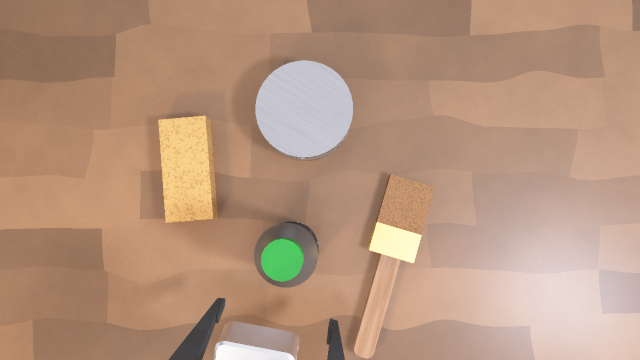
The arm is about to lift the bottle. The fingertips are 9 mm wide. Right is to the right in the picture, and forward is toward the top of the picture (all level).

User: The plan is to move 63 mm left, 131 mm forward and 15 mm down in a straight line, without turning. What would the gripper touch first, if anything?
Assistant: The bottle
